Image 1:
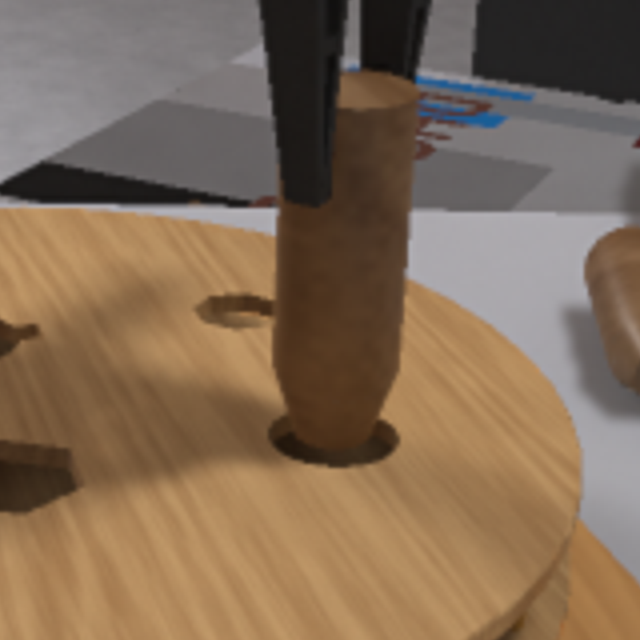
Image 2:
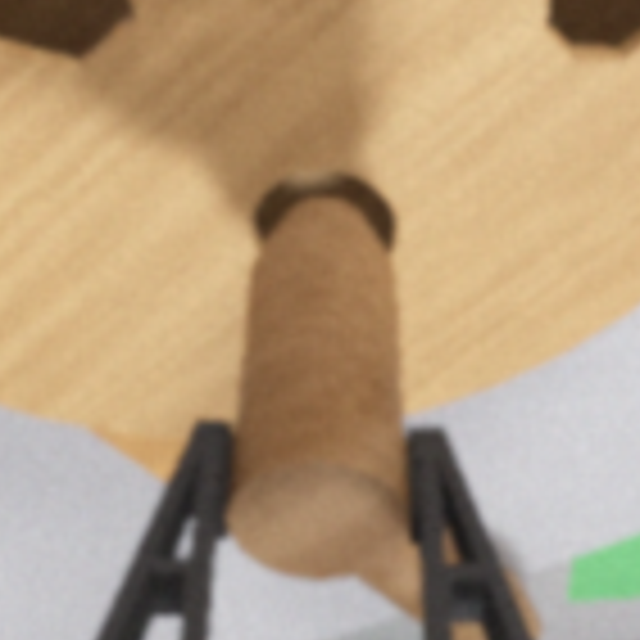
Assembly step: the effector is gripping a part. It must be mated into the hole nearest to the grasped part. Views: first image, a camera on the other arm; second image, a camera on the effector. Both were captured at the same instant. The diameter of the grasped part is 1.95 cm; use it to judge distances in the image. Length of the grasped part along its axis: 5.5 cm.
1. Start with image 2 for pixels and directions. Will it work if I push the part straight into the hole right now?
Yes. It's lined up and straight, so slide it straight in.
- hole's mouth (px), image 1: [333, 436]
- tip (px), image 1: [332, 432]
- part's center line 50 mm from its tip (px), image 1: [348, 120]
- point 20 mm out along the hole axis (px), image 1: [339, 318]
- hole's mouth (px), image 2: [324, 230]
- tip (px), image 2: [324, 231]
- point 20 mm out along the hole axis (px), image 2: [322, 321]
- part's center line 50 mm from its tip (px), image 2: [318, 493]
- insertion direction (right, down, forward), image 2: [-0.04, -0.45, 0.89]
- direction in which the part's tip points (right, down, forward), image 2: [-0.04, -0.45, 0.89]
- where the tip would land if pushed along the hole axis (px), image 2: [324, 229]
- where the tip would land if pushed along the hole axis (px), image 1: [331, 435]
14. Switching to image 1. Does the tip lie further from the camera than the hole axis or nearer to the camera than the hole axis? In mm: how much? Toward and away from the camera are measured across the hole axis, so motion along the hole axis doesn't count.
0 mm
